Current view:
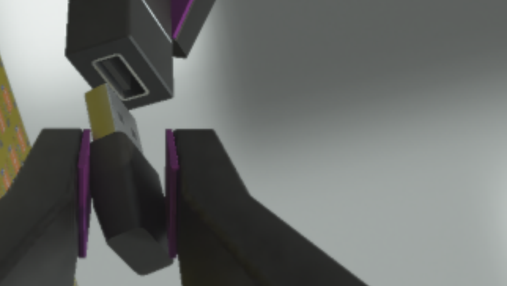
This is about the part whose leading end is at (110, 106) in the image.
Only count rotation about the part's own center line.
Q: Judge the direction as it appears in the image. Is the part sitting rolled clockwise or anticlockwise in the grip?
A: anticlockwise
